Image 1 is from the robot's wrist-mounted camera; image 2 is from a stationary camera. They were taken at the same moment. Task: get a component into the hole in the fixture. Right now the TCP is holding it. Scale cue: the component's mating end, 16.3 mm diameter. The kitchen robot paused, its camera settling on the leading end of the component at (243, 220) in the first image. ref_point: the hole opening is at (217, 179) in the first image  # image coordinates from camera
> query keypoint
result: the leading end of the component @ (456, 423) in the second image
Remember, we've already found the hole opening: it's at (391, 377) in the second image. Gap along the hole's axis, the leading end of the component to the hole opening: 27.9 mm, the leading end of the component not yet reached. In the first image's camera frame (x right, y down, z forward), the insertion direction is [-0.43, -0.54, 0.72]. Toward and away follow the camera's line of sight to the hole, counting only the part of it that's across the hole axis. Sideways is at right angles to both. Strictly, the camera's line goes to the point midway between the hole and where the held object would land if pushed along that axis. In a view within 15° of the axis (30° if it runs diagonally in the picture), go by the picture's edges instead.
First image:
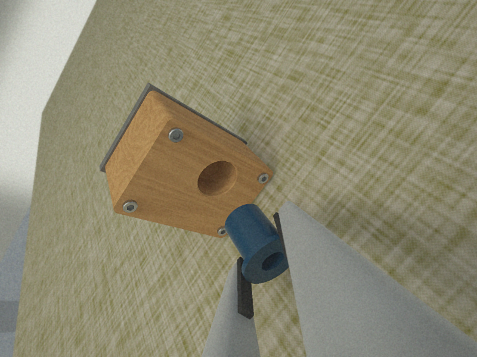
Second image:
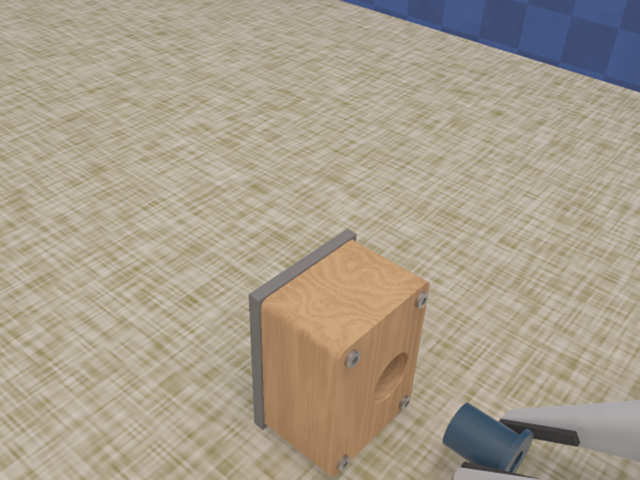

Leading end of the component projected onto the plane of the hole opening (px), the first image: (216, 181)
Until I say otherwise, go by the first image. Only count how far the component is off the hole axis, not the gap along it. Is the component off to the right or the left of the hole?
It's off to the left.
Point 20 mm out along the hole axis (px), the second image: (438, 408)
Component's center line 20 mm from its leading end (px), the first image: (269, 256)
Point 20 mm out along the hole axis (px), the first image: (236, 205)
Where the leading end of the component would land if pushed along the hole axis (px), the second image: (389, 379)
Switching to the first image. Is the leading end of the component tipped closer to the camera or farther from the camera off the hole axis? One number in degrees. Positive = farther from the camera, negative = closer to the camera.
0
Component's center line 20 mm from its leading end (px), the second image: (509, 458)
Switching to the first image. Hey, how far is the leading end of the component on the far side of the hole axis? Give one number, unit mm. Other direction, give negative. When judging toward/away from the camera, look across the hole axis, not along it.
0.5
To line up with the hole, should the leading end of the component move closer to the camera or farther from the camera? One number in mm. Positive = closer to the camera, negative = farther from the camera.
0.5
